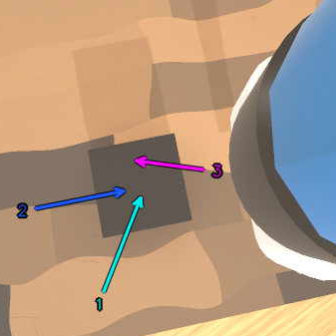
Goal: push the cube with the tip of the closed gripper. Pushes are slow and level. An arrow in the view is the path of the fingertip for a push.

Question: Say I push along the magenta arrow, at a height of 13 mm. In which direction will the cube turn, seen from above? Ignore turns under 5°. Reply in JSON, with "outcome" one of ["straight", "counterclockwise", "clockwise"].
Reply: {"outcome": "counterclockwise"}
